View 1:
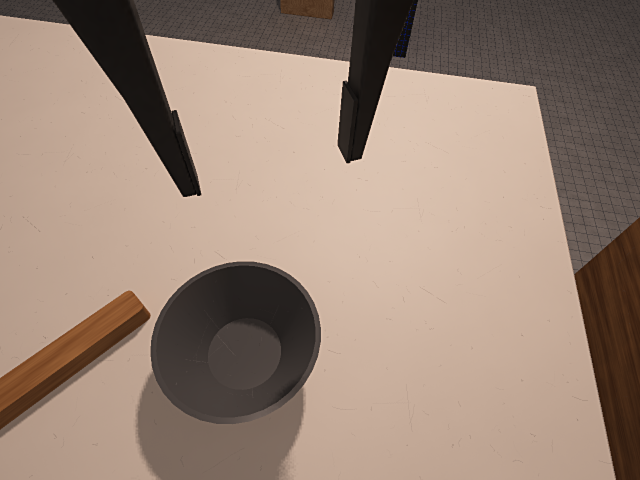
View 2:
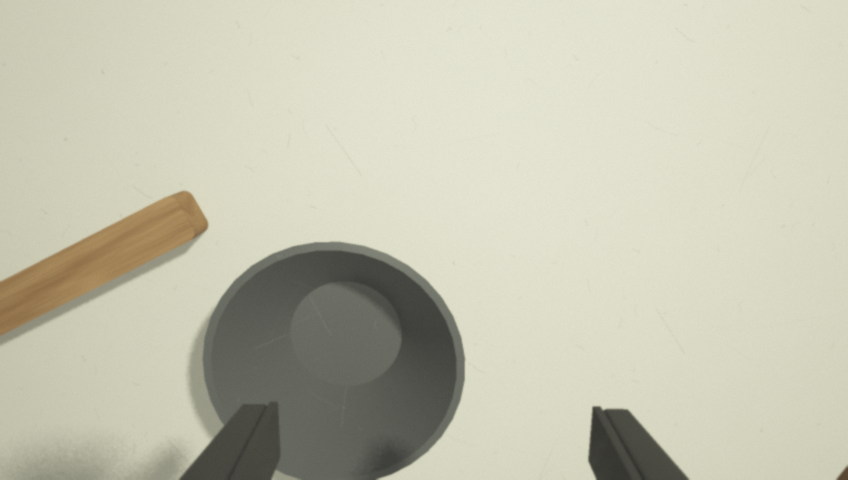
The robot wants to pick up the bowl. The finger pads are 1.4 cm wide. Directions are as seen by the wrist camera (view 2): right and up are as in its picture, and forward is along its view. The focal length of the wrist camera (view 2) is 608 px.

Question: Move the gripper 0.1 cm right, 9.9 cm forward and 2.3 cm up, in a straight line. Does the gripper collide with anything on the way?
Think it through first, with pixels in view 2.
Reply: Path of the gripper's tip: (434, 431) to (431, 292)
Height above the table: 14.4 cm to 4.2 cm
Nothing is in the way.
Answer: No

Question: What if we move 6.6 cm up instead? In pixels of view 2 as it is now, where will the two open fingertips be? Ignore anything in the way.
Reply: (279, 140) and (589, 143)
